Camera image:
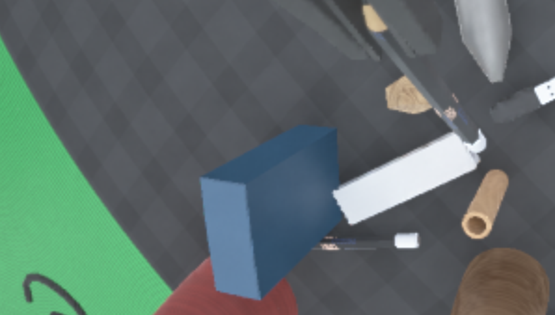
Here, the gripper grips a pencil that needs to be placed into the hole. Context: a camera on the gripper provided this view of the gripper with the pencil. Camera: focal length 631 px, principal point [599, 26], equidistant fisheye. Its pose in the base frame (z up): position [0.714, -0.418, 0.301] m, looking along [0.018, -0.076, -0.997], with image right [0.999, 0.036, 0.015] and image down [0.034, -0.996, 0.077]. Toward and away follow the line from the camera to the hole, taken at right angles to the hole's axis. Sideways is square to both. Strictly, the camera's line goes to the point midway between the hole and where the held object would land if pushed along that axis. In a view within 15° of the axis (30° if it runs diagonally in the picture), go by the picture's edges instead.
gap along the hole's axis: 8 mm

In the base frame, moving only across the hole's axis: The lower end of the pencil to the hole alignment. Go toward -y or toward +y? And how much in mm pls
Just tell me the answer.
-y, 36 mm

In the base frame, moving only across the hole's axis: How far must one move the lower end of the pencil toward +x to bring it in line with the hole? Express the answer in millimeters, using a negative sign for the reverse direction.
-2
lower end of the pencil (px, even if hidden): [477, 143]

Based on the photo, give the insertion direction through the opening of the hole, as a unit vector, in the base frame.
[0.00, 0.00, -1.00]
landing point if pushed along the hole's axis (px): [480, 138]

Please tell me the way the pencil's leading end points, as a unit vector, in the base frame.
[0.04, -0.48, -0.88]
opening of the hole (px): [476, 225]
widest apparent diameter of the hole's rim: 20 px
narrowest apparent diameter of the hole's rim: 18 px

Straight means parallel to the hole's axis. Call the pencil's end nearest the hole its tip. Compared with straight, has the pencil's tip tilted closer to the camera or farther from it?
Farther from the camera.

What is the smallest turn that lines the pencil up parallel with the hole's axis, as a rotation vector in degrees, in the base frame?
[28, 2, 0]
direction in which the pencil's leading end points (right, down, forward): [0.01, 0.41, 0.91]

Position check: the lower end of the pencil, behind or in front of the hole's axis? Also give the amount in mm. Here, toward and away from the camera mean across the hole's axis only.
in front, 33 mm

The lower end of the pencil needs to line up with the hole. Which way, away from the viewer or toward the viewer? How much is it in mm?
away, 33 mm
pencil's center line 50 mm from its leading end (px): [444, 102]
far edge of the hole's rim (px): [472, 233]

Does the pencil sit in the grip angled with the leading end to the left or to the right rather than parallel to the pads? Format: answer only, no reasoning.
left
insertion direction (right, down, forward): [-0.02, -0.08, 1.00]

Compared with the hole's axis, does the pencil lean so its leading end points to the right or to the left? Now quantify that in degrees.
right, 15°

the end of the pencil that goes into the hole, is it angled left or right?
right
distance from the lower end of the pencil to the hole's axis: 36 mm
